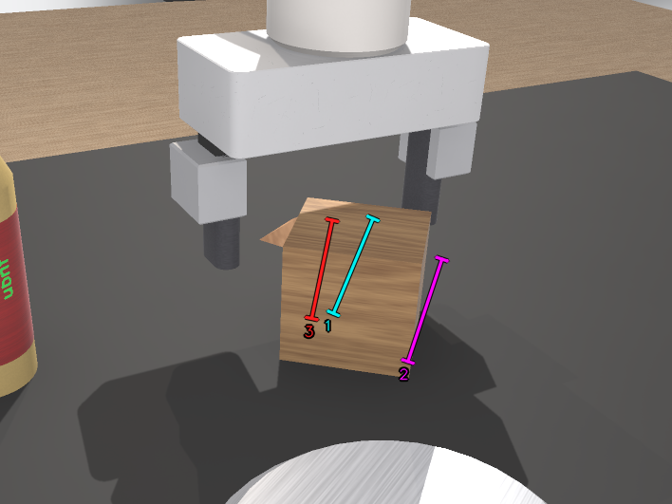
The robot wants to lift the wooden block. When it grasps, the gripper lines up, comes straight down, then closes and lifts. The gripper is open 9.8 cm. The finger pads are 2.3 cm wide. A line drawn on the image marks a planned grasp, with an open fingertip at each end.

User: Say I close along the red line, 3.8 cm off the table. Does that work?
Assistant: Yes
